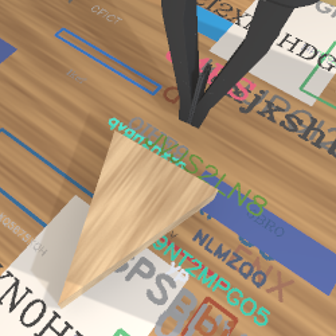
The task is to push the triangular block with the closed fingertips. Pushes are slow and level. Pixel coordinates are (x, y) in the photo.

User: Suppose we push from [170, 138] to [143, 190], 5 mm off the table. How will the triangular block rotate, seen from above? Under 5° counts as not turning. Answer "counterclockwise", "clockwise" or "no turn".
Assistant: no turn
